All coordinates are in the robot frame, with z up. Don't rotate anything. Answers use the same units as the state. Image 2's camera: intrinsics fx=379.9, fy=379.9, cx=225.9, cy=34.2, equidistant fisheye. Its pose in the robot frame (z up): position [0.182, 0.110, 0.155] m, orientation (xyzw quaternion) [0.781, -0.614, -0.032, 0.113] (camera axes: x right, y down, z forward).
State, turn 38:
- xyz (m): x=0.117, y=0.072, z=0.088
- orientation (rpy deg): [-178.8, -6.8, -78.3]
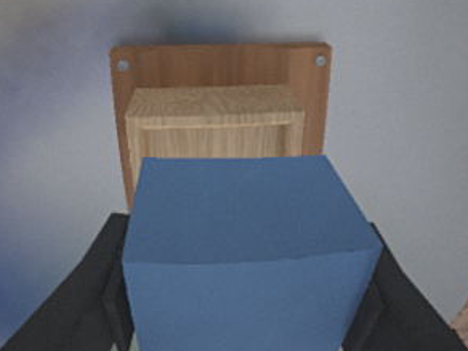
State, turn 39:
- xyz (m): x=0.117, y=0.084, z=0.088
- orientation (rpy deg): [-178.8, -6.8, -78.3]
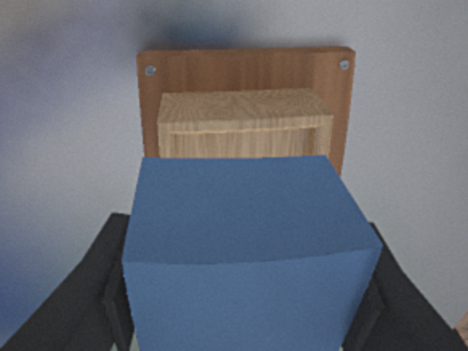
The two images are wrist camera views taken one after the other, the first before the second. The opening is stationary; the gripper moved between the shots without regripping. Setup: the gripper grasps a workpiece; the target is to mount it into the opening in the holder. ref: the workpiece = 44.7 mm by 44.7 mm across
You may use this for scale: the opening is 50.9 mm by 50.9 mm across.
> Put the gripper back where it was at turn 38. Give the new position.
x=0.117, y=0.072, z=0.088
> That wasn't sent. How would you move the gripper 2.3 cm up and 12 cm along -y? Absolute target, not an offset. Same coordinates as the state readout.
x=0.117, y=-0.036, z=0.111
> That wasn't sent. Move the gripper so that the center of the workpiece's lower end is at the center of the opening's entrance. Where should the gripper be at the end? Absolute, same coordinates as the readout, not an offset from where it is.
x=0.102, y=0.070, z=0.049
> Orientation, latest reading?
[-178.8, -6.8, -78.3]
